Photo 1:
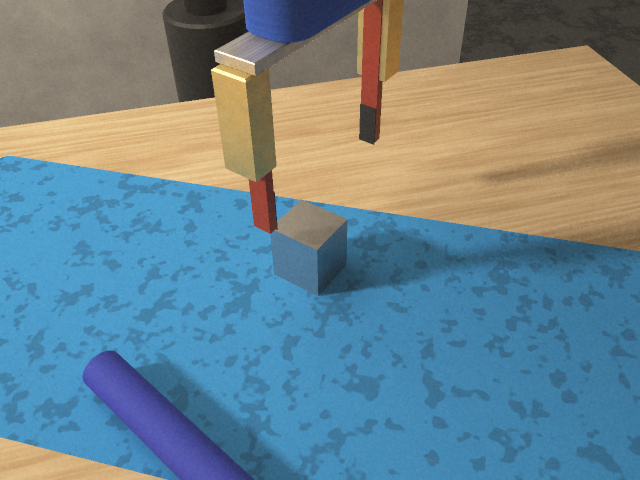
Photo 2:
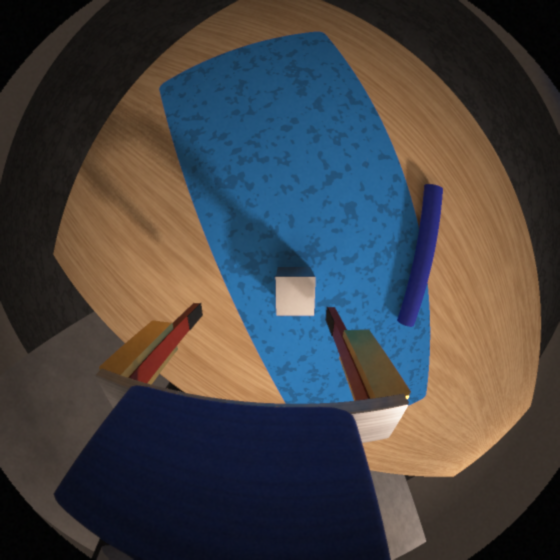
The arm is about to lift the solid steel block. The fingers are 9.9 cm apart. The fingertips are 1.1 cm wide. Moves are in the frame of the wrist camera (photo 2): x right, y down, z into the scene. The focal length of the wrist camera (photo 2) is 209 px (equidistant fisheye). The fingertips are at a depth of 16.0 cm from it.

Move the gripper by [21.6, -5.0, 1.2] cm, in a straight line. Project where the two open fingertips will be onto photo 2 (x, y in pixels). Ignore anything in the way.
[431, 253] and [483, 260]

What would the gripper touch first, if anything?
The solid steel block

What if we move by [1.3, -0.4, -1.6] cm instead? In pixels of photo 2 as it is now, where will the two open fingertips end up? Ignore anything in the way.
[211, 307] and [348, 310]

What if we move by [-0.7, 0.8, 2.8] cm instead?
[205, 313] and [311, 317]
